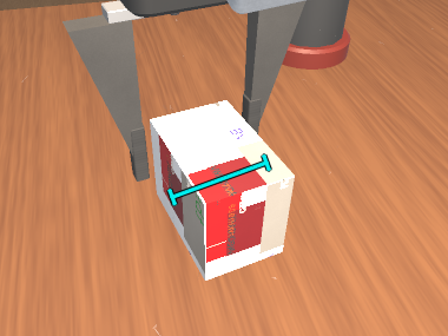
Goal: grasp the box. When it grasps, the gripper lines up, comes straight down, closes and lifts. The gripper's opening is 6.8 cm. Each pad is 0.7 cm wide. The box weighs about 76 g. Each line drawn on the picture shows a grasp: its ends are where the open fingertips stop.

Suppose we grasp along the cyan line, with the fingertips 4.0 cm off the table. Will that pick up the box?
Yes
